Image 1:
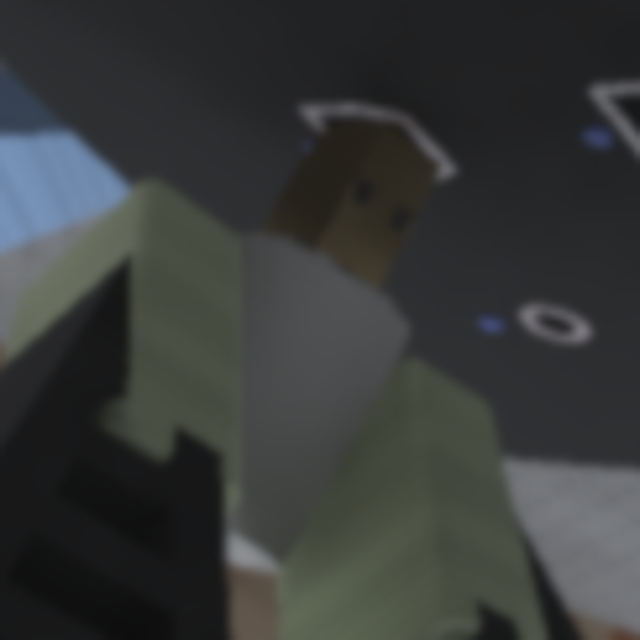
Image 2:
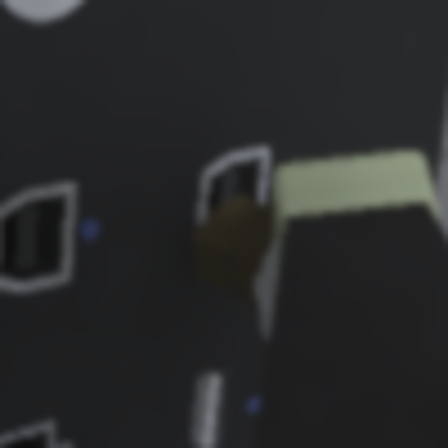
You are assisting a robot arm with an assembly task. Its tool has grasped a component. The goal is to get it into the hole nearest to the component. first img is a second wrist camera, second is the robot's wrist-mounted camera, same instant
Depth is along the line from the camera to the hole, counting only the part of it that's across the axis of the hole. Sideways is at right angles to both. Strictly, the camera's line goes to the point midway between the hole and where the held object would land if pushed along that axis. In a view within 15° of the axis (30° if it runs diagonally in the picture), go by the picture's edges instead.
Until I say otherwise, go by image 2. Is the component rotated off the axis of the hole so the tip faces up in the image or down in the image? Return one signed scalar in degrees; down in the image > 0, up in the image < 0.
1
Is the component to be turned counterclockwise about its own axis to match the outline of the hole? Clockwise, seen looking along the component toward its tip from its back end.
no
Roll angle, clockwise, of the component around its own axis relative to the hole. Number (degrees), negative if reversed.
-17
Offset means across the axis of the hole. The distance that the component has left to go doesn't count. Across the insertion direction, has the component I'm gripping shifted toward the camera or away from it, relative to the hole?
It has shifted toward the camera.
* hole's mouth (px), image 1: [382, 145]
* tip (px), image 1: [387, 149]
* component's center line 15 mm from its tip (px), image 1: [292, 320]
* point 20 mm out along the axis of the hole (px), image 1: [265, 364]
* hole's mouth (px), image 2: [233, 197]
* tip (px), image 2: [218, 240]
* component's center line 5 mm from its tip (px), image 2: [252, 255]
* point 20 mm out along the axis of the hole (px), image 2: [369, 260]
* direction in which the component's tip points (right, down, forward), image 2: [-0.70, -0.27, 0.67]
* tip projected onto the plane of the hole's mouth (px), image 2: [201, 231]
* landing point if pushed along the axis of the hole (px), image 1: [402, 119]
